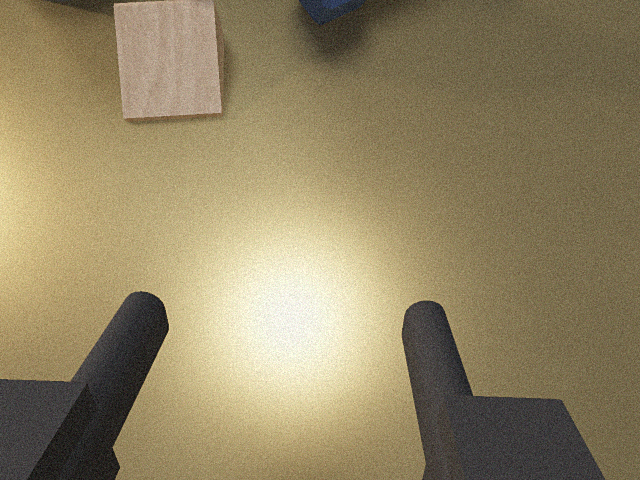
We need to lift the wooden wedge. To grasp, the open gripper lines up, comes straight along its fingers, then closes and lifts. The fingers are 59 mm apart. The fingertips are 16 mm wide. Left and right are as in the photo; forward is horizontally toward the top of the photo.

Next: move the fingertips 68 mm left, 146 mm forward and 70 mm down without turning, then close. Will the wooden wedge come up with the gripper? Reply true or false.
true

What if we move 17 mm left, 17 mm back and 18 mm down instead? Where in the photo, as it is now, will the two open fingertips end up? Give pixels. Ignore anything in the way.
(123, 383) and (332, 390)

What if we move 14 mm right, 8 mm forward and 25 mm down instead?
(242, 301) and (430, 307)
